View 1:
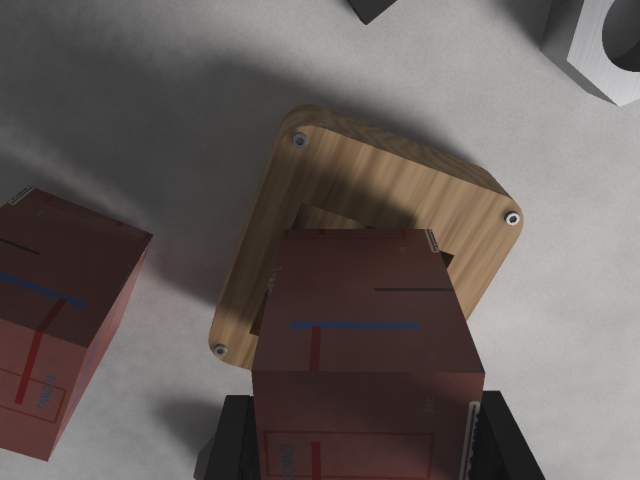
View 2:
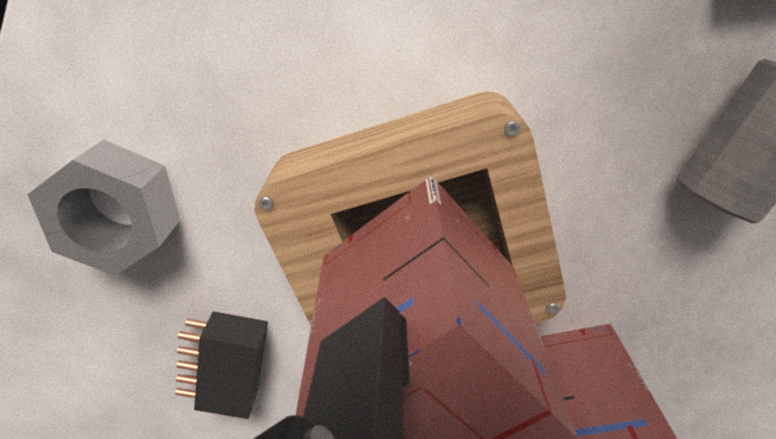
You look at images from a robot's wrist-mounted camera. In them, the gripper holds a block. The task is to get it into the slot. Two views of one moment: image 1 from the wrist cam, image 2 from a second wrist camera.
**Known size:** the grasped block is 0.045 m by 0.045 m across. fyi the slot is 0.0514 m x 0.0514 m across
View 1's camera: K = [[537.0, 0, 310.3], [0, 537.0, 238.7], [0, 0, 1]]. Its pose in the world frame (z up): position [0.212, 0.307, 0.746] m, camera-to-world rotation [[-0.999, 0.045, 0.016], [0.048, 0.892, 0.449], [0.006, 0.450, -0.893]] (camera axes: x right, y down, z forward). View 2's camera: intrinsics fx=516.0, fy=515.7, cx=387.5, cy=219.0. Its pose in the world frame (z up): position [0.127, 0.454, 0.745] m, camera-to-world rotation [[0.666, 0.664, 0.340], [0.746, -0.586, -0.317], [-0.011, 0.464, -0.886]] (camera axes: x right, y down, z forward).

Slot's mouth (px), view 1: (348,295)
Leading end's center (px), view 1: (355,292)
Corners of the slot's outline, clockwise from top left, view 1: (301,202), (454,255), (387,374), (248,333)
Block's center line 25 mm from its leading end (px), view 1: (357,339)
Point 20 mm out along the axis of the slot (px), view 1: (352,332)
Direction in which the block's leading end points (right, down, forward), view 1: [0.04, -0.44, 0.90]
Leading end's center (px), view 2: (419,262)
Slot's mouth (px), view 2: (429,258)
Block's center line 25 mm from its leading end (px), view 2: (425,312)
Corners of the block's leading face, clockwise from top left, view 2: (323,256), (431,175), (514,268), (409,334)
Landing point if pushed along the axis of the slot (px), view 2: (419,258)
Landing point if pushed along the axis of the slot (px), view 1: (354,288)
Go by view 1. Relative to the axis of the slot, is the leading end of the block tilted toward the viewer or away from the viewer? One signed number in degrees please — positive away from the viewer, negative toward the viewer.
1
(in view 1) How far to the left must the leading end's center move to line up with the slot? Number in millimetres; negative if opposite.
2
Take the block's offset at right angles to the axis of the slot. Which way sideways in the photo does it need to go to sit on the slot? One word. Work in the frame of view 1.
left
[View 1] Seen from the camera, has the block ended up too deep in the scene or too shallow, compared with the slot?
Too shallow
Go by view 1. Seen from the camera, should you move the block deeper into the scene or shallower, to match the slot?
Deeper
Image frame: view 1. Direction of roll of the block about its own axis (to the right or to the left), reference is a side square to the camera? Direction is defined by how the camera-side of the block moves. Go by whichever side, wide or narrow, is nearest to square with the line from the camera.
Right
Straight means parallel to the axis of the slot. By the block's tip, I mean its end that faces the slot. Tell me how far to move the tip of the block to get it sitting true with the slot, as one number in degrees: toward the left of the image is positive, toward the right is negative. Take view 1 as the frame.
3°
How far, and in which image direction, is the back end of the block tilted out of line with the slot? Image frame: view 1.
3° to the left
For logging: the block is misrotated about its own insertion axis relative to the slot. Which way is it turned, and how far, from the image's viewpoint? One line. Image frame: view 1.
counterclockwise 22 degrees
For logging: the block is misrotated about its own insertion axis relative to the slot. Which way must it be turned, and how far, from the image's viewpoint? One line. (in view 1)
clockwise 22 degrees
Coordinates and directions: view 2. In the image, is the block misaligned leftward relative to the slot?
Yes
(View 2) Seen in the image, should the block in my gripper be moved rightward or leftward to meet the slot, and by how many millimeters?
Rightward, 3 mm
